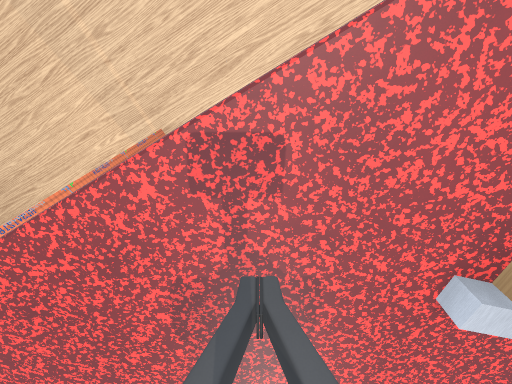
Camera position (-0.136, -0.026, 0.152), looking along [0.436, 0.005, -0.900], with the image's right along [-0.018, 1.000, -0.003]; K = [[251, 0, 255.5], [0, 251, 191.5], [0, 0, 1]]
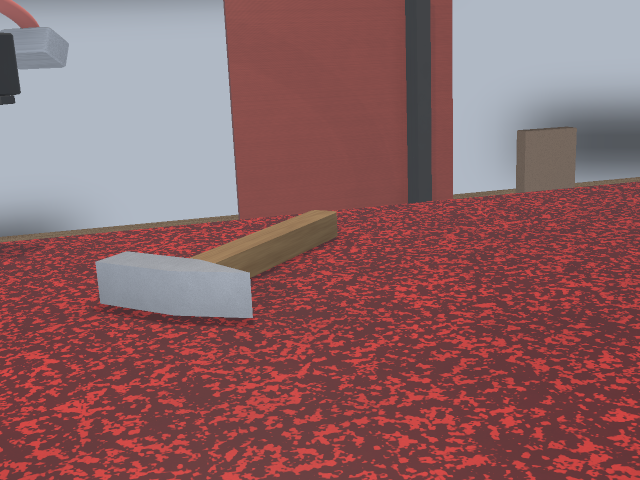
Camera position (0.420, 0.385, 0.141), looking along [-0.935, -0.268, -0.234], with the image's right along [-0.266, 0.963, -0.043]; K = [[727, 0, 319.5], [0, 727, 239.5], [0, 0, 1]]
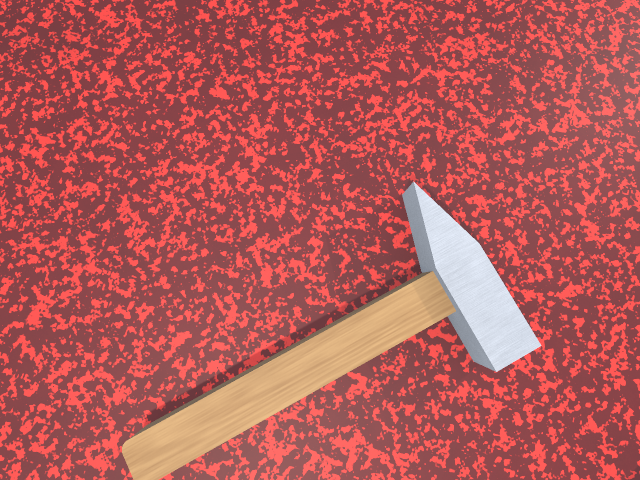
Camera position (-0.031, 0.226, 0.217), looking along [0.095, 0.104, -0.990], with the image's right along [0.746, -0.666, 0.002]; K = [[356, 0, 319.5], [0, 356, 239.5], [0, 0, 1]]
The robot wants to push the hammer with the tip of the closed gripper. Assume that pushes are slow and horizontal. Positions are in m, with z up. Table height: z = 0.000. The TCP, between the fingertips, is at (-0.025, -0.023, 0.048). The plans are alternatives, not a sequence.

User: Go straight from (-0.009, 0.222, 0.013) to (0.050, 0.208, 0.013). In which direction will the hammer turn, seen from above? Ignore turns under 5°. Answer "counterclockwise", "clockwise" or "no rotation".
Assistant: clockwise

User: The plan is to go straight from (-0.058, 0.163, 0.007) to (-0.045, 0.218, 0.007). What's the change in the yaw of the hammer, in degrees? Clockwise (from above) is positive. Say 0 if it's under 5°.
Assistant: 31

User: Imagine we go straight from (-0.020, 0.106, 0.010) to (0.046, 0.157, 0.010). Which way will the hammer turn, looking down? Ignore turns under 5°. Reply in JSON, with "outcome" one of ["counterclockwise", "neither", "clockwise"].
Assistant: {"outcome": "counterclockwise"}

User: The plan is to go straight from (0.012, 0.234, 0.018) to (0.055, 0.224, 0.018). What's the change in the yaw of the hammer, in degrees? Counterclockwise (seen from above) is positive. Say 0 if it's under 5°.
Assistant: -21

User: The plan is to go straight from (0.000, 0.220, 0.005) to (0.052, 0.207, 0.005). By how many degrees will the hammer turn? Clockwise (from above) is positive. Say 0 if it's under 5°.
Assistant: 31

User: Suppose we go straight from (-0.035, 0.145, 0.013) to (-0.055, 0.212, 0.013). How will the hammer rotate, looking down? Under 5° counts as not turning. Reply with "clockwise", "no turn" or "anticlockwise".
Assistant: clockwise
